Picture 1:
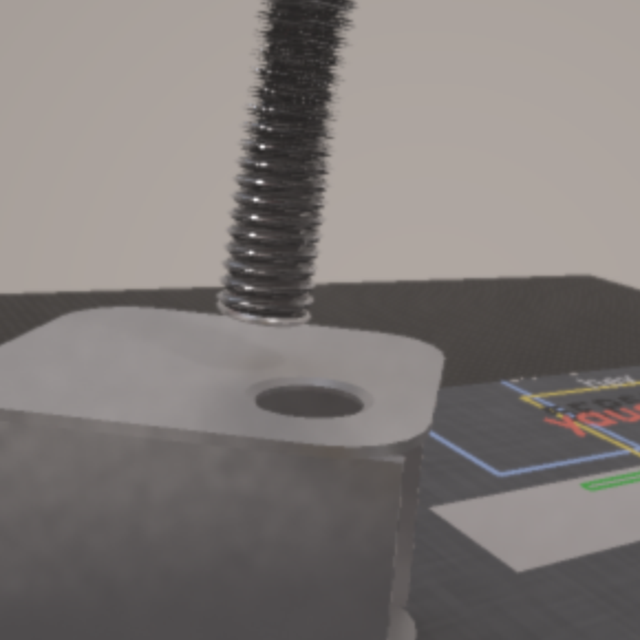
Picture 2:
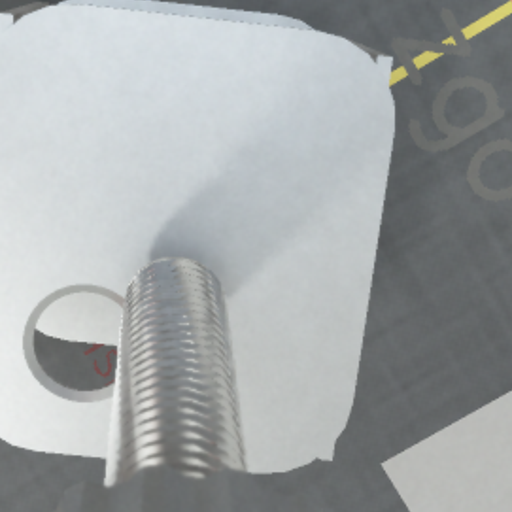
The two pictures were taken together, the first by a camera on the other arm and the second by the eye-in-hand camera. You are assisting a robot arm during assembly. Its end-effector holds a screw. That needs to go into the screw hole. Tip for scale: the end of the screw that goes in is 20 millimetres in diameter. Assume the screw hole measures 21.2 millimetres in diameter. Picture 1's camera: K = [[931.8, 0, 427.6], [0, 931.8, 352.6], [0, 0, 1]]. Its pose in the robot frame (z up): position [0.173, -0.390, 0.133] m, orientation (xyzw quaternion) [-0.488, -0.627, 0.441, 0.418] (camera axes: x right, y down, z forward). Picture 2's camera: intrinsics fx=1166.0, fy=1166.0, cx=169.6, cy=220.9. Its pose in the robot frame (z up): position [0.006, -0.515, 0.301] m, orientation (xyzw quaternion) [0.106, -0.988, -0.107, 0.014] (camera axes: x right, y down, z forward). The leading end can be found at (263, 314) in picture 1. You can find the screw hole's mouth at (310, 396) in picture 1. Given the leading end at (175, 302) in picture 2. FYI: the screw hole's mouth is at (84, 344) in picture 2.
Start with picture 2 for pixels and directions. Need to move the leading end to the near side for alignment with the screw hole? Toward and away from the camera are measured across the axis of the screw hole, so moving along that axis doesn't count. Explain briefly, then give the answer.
Picture 2: leading end at (175, 302), screw hole at (84, 344)
Picture 1: leading end at (263, 314), screw hole at (310, 396)
Let g be the gap along the axis, d the offset away from picture 2's camera, and s the offset to the right in picture 2
s ≈ 16.9 mm
In picture 2 it looks -11.1 mm out along the axis: 0.32 g + 0.94 d - 0.1 s = -11.1
In picture 1 it looks 16.5 mm out along the axis: 0.95 g - 0.05 d + 0.31 s = 16.5
Solving: g = 11.1 mm, d = -13.8 mm
Answer: No
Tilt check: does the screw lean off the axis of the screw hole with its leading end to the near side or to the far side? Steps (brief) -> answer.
If it were straight, the screw would be seen about 16° from end-on
It's seen about 22° from end-on
Its rear end leans 22 - 16 = 6° to the far side, so its leading end points to the near side
Answer: Near side
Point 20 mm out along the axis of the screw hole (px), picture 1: (316, 296)
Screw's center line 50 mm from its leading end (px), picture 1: (298, 70)
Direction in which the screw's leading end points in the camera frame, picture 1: [-0.18, 0.95, 0.26]
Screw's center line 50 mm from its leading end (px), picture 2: (176, 424)
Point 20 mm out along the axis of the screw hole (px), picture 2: (77, 378)
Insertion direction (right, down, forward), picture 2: [-0.01, -0.21, 0.98]
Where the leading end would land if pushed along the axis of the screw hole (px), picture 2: (174, 287)
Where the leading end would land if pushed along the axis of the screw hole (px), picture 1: (261, 365)
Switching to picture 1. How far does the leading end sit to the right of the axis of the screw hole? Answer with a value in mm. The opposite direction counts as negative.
-10.2
